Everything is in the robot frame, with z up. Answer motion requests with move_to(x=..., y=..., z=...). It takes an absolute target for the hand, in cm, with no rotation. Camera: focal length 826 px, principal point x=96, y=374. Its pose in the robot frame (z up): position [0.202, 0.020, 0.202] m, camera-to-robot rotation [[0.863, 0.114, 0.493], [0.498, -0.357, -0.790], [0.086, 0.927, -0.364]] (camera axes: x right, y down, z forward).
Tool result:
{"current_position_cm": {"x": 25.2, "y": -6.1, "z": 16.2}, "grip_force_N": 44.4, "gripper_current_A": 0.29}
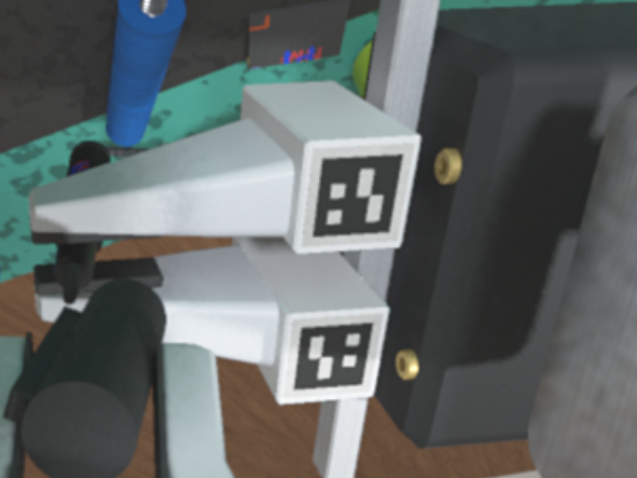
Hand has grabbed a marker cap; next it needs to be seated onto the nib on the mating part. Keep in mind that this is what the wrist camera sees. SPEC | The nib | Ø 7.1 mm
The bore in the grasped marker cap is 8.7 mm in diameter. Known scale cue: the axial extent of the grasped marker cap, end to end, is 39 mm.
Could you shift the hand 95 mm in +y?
move_to(x=25.2, y=3.4, z=16.2)

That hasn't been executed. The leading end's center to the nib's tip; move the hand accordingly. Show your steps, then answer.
Now at {"x": 25.2, "y": -6.1, "z": 16.2}
Move by {"x": -0.6, "y": -0.6, "z": -0.5}
x: 25.2 - 0.6 = 24.6
y: -6.1 - 0.6 = -6.7
z: 16.2 - 0.5 = 15.7
Answer: move_to(x=24.6, y=-6.7, z=15.7)
